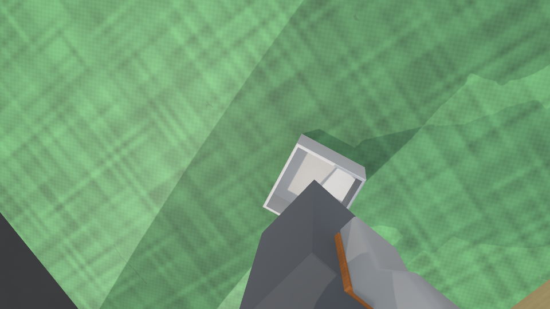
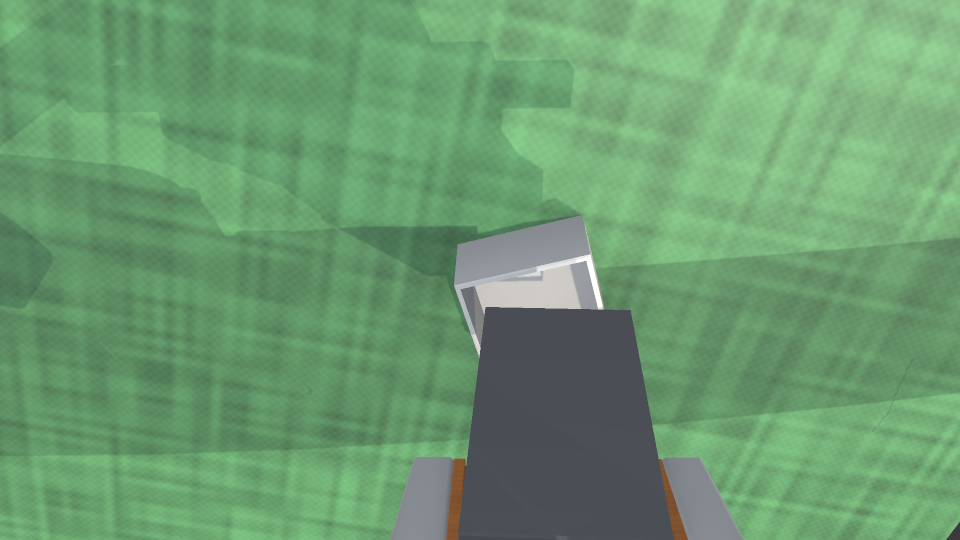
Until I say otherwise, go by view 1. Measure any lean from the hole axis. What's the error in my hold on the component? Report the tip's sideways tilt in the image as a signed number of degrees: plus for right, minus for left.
-4°

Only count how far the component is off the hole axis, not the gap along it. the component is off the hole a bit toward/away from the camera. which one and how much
away, 6.1 mm

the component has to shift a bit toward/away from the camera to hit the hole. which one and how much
toward, 6.1 mm

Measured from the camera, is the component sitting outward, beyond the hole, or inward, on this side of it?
Outward

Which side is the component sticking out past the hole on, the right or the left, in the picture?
right

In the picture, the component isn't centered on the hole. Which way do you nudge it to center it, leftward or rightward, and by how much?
Leftward, 4.6 mm

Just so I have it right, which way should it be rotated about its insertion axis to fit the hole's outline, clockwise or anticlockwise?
Anticlockwise

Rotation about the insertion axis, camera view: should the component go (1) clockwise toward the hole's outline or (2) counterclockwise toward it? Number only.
2

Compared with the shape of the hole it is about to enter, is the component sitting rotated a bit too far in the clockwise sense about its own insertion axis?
Yes
